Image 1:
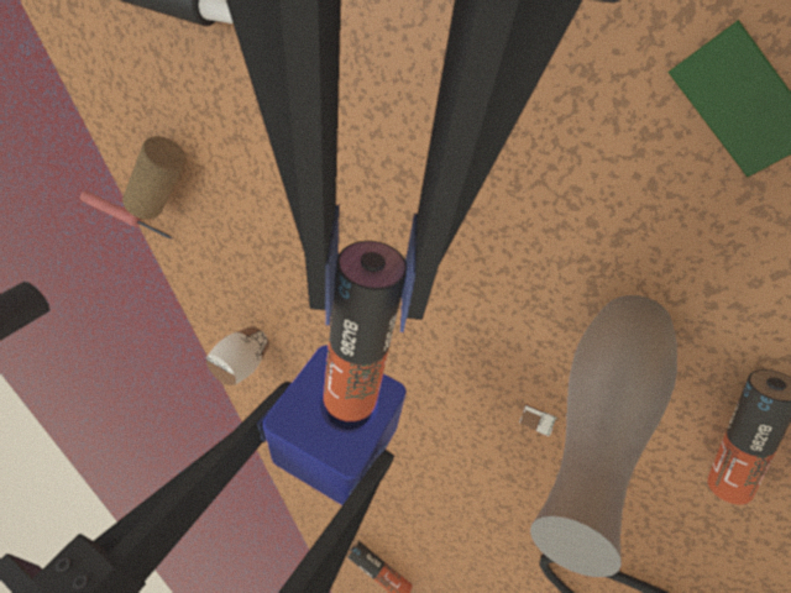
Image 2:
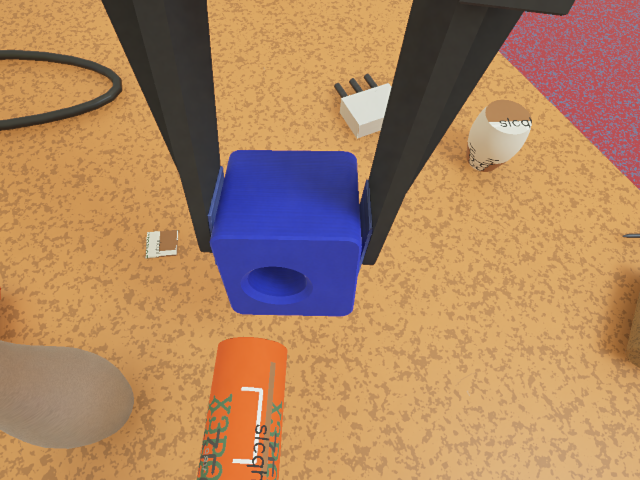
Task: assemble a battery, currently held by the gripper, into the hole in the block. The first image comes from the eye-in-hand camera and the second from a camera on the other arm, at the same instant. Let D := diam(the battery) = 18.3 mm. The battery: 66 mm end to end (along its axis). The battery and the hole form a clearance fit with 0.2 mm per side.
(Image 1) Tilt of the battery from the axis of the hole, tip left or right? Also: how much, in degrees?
3 degrees left
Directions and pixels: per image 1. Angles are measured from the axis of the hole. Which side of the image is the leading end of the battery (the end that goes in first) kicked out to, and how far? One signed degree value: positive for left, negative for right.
3°
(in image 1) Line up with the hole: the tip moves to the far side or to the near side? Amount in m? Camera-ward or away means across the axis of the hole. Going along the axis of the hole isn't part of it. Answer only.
0.0082 m to the far side
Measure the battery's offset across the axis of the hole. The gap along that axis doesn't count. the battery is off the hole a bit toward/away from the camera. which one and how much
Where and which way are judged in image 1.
toward, 8.2 mm
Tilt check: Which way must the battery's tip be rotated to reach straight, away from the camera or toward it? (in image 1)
The tip must be rotated 5° away from the camera.
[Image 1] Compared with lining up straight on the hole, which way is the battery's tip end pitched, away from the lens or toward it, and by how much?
Toward the lens, 5°
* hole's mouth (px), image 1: (349, 405)
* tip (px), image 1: (350, 397)
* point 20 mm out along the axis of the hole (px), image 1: (351, 380)
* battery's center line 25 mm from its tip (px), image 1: (357, 355)
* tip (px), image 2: (253, 347)
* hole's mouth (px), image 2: (276, 286)
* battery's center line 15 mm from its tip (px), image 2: (246, 407)
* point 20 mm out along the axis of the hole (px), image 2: (271, 347)
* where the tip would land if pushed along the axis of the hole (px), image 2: (262, 274)
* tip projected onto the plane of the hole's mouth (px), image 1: (348, 425)
